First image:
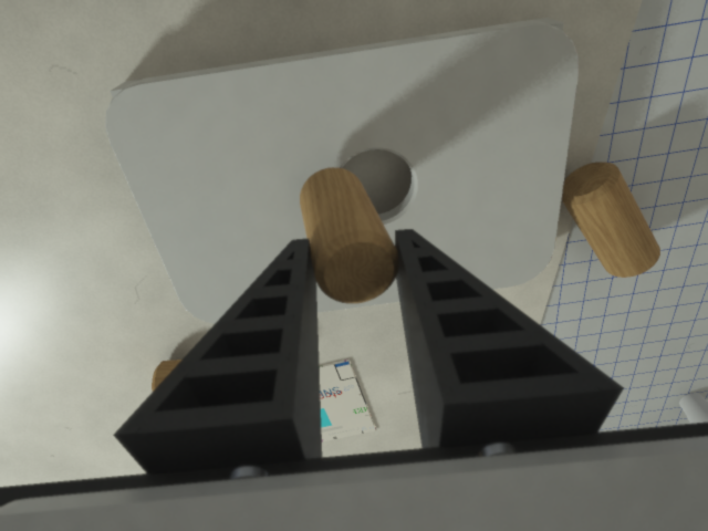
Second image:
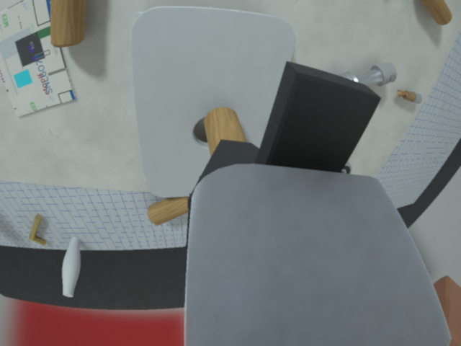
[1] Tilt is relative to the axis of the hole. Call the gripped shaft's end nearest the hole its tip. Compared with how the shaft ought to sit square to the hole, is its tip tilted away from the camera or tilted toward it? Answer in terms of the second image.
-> Toward it

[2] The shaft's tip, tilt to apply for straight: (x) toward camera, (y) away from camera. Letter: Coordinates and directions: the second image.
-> y

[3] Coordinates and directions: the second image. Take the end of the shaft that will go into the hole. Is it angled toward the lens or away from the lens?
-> Toward the lens

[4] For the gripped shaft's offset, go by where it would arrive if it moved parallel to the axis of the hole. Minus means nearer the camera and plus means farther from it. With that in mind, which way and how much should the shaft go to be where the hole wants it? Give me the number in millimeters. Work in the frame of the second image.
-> +13 mm

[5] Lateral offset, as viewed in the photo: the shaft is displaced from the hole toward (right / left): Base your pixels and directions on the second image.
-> Right
